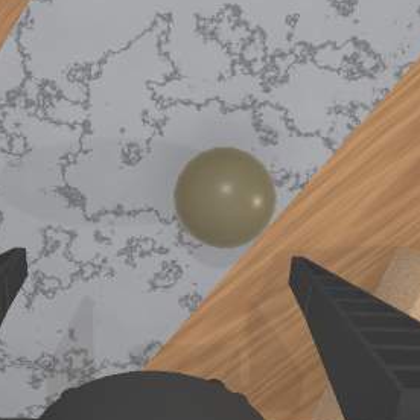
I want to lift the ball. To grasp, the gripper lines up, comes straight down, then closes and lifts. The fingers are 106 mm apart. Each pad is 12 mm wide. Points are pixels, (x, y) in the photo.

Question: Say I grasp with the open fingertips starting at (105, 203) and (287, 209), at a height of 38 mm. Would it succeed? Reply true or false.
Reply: true
